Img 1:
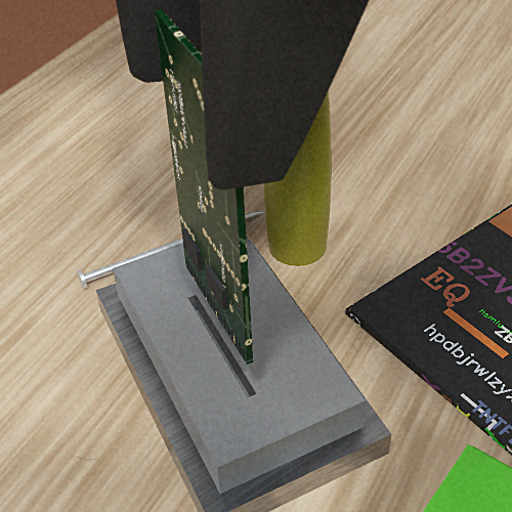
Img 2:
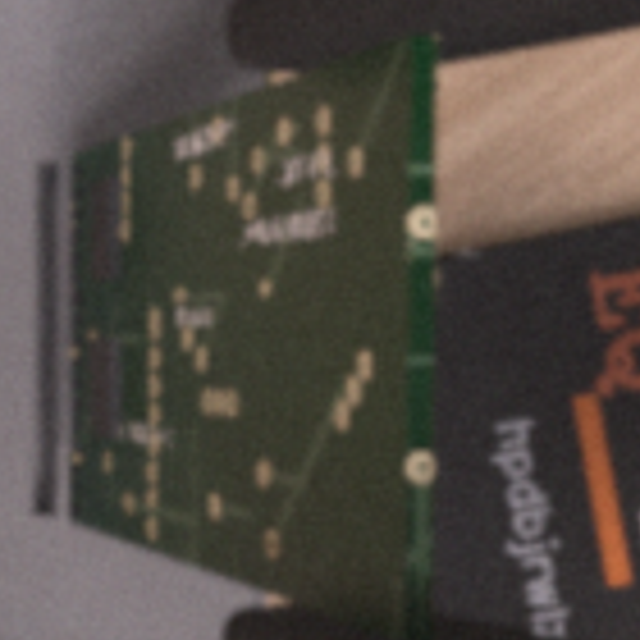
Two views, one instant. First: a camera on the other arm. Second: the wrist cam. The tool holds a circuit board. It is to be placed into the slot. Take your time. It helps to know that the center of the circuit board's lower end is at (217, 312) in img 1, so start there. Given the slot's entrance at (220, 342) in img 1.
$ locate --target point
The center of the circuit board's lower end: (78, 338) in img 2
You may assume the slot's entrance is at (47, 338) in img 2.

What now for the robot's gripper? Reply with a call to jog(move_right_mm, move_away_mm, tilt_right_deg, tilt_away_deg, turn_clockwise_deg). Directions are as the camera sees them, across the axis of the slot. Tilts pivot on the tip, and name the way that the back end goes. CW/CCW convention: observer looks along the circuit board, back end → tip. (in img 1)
jog(-0.1, 0.0, 0, 0, 0)
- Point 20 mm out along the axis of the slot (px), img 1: (214, 285)
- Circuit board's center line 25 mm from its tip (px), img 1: (210, 233)
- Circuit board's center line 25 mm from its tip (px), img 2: (164, 338)
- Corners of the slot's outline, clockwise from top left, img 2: (38, 161), (59, 162), (56, 514), (35, 514)
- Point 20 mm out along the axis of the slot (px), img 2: (106, 338)
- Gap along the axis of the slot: 10.8 mm
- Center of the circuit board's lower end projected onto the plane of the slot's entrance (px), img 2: (47, 338)
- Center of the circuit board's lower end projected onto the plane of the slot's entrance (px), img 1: (220, 342)
